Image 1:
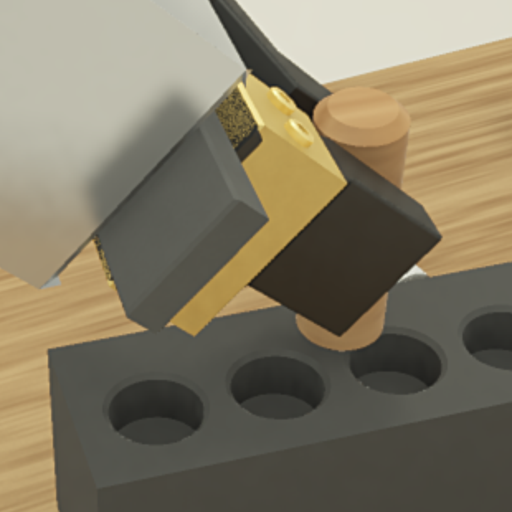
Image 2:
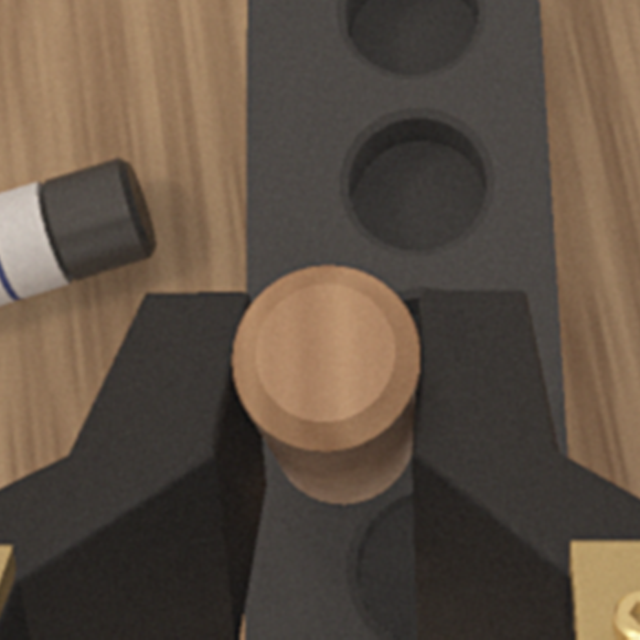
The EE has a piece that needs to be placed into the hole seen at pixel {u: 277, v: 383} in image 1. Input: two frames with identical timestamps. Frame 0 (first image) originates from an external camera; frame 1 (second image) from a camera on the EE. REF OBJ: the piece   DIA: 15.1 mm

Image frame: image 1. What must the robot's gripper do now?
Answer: Tilt the piece's rear end 3° farther from the camera, pivoting on its lower end. Shift the piece 10 mm left and 13 mm closer to the camera. Then slide it straight in.
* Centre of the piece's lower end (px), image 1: (338, 328)
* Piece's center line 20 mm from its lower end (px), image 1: (348, 239)
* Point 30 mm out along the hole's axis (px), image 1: (285, 240)
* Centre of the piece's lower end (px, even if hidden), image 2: (344, 433)
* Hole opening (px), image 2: (430, 566)
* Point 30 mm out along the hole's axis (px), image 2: (419, 547)
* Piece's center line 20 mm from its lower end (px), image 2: (337, 404)
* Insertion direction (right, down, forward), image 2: [-0.01, 0.33, 0.94]
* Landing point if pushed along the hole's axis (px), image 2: (346, 435)
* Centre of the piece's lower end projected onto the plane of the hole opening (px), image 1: (338, 335)
